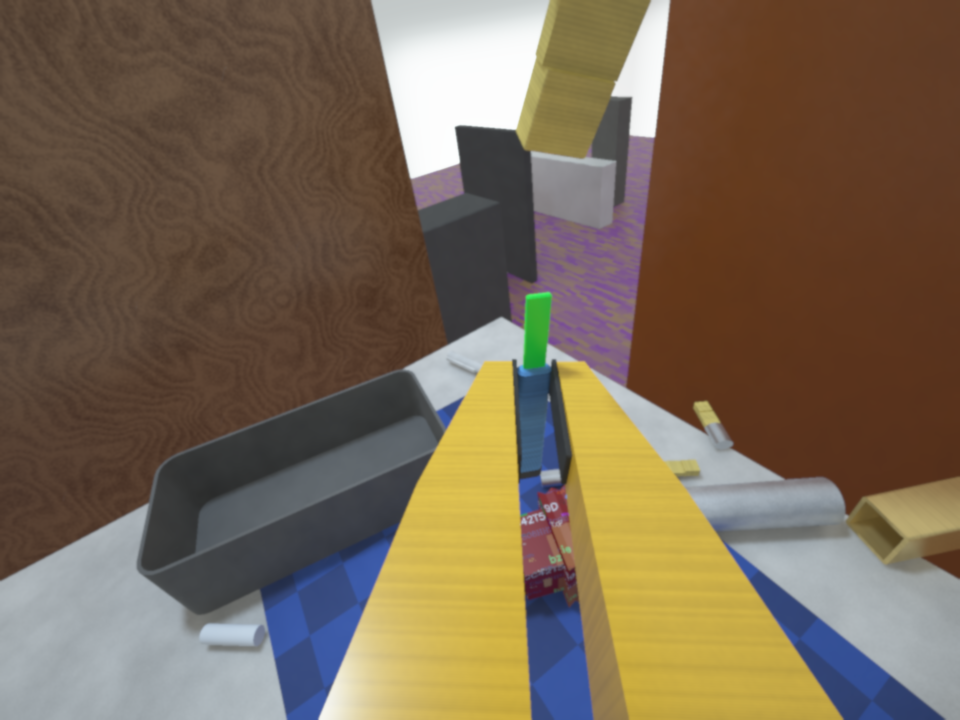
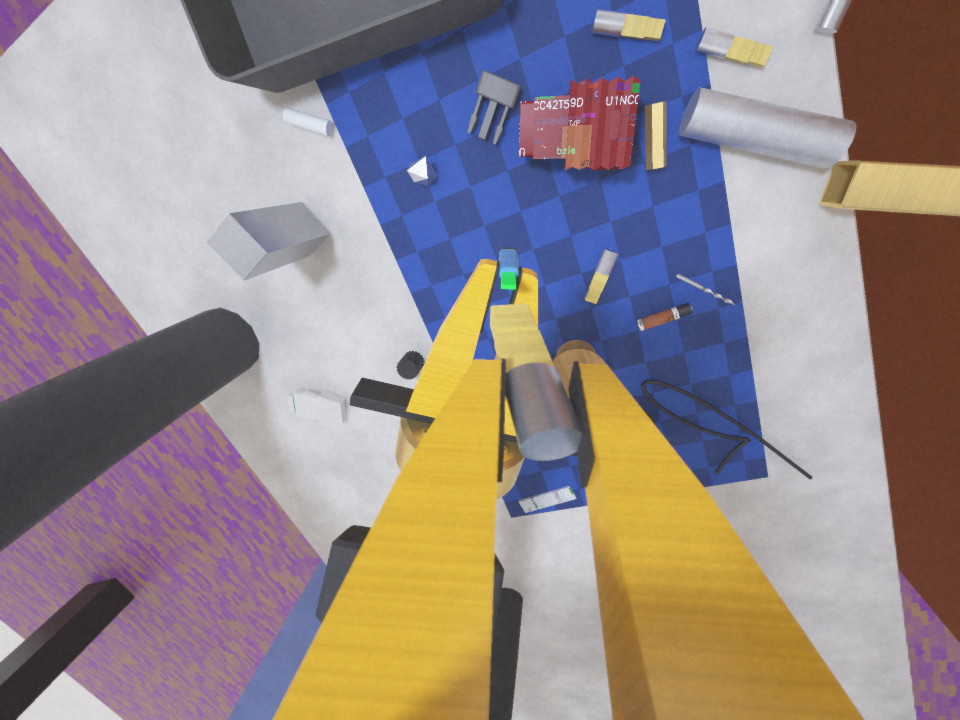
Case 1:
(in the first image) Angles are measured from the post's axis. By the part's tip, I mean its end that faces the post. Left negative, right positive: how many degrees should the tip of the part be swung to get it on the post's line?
16°
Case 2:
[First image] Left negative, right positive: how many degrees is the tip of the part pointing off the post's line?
-16°
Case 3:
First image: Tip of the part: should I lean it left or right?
Right.
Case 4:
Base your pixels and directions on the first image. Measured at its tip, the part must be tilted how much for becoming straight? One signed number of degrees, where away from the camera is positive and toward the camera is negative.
-11°
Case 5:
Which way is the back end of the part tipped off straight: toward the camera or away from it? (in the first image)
The back end is tipped toward the camera.
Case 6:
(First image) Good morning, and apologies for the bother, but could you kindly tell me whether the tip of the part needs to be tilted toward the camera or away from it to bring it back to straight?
Toward
